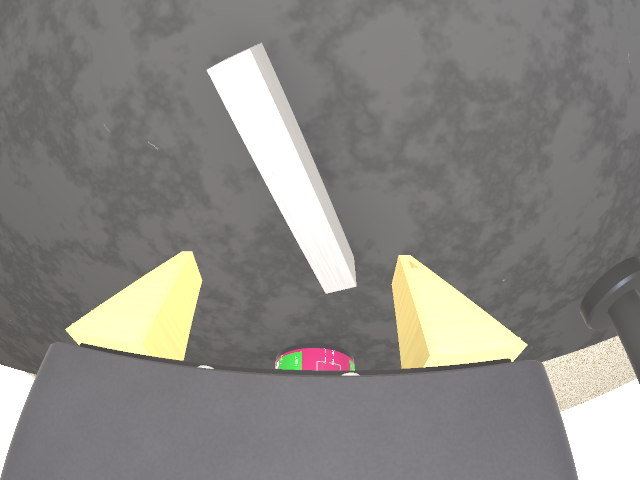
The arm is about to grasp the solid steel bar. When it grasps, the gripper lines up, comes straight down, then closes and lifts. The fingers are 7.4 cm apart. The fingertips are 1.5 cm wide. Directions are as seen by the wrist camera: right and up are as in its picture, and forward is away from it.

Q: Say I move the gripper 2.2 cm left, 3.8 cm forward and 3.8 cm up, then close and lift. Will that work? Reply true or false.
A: true

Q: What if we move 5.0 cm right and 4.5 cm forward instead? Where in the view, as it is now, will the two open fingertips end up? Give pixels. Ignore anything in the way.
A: (326, 260) and (464, 260)

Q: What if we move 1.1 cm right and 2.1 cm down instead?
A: (226, 322) and (421, 324)
